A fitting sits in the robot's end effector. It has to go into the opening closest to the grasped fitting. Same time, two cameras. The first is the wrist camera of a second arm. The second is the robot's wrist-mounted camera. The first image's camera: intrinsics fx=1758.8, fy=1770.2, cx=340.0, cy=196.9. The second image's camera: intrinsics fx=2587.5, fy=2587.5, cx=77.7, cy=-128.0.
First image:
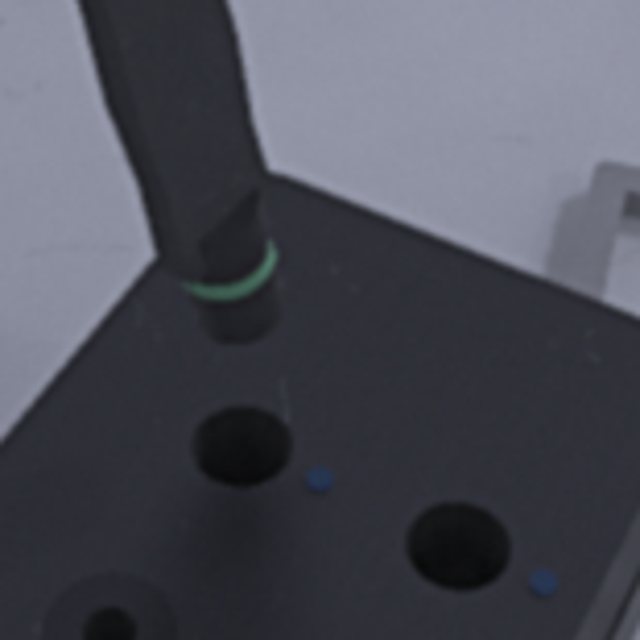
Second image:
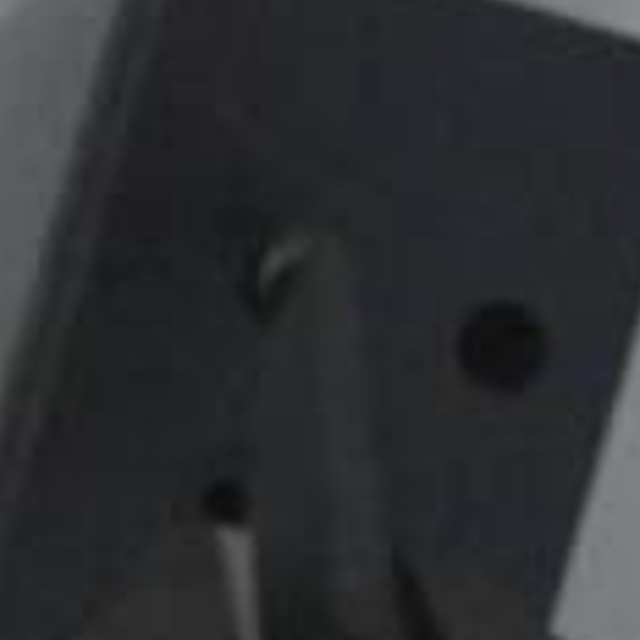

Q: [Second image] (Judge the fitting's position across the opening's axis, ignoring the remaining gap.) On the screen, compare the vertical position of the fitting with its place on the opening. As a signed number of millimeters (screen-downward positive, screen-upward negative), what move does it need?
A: +3.1 mm
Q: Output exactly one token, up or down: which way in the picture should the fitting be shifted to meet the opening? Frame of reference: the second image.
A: down
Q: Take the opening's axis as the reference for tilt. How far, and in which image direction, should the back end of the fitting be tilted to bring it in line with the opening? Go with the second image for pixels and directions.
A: 9° to the right
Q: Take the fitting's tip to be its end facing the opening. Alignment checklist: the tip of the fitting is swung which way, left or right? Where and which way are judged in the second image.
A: right
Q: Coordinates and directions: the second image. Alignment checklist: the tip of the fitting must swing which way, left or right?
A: left
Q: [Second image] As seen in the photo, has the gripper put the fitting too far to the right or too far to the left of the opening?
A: It has put it too far to the left.
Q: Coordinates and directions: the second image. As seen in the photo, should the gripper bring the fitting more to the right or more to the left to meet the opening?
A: It should bring it more to the right.
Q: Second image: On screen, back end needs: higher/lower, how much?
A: Higher, 5°
